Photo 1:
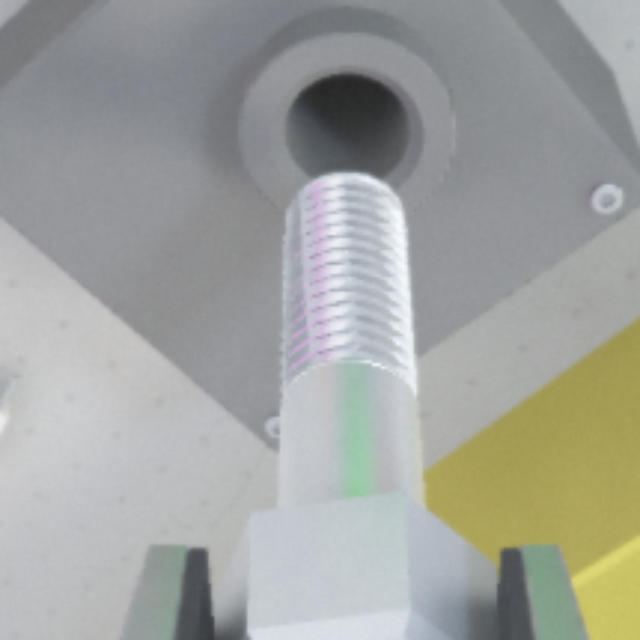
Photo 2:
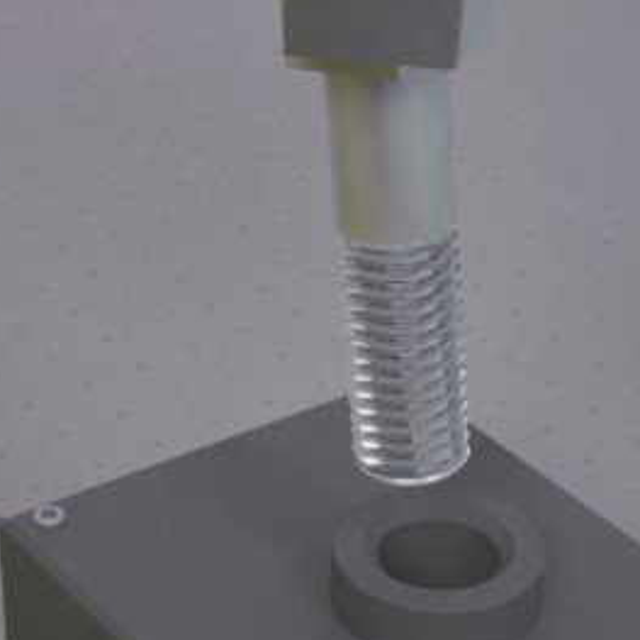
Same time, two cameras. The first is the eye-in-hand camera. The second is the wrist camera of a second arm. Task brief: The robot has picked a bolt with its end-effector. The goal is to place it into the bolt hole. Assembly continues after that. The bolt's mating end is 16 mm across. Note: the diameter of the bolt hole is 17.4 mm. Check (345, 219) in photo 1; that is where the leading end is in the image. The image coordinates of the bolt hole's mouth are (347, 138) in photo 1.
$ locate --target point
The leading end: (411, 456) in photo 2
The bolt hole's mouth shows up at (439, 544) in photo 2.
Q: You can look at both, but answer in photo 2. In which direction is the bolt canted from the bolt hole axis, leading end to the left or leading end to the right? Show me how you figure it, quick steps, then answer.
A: Leading end at (411, 456)
50 mm back along its center line: (389, 119)
If it were straight, that would be at (430, 117)
The difference has a component of 40.8 px to the left
At about 8.11 px/mm, that's 40.8 / 8.11 = 5.0 mm
Its back end leans asin(5.0 / 50) = 6° that way, so its leading end points to the right
So: Right
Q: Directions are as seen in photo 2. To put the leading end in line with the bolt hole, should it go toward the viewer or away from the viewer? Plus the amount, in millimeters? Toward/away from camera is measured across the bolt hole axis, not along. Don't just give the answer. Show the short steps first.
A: Photo 2: leading end at (411, 456), bolt hole at (439, 544)
Photo 1: leading end at (345, 219), bolt hole at (347, 138)
Let g be the gap along the axis, d the offset away from photo 2's camera, and s the offset to the right in photo 2
s ≈ -4.5 mm
In photo 2 it looks 11.6 mm out along the axis: 0.81 g + 0.58 d + 0.01 s = 11.6
In photo 1 it looks -0.1 mm across the axis (right is positive): -1.0 d - 0.02 s = -0.1
Solving: g = 14.2 mm, d = 0.2 mm
So: Toward, 0.2 mm
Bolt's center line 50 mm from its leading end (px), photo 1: (351, 500)
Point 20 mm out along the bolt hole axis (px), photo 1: (346, 212)
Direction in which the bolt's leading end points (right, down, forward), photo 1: [-0.02, -0.71, 0.70]
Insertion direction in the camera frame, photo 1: [0.00, -0.64, 0.77]
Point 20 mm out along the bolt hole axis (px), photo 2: (447, 422)
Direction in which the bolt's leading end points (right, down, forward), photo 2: [0.04, 0.84, 0.54]
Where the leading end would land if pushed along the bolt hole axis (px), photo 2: (407, 541)
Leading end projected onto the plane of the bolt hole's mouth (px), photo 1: (346, 168)
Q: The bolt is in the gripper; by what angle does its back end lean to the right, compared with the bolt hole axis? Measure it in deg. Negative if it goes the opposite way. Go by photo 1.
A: 1
